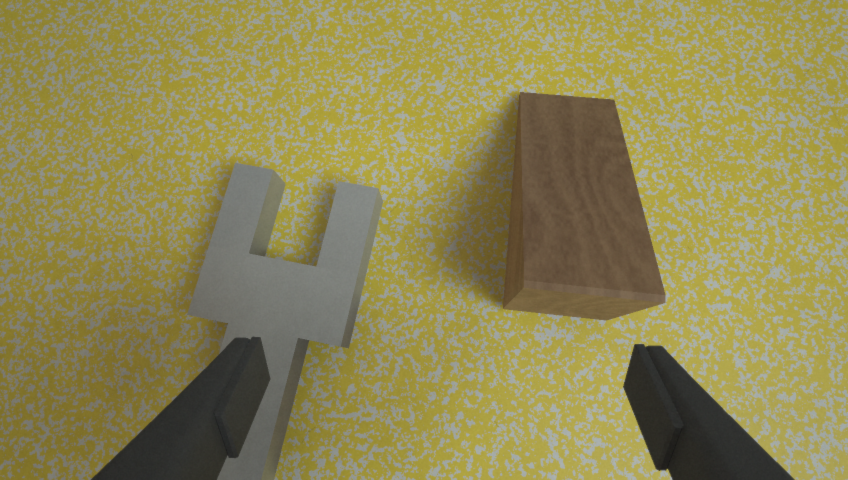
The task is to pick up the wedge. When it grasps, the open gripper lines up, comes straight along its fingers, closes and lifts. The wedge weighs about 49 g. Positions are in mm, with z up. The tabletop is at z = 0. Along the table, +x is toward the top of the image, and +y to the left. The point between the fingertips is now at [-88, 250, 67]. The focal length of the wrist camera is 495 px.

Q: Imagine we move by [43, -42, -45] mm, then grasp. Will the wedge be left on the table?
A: No.

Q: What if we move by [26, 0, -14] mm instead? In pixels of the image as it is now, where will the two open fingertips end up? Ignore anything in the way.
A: [293, 255] and [597, 258]

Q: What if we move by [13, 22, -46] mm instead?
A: [252, 319] and [501, 323]

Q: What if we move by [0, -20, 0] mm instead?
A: [354, 357] and [721, 364]

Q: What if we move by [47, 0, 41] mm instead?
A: [202, 58] and [690, 55]

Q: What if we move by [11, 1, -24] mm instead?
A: [297, 320] and [588, 325]

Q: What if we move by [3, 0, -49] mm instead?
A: [320, 352] and [570, 357]
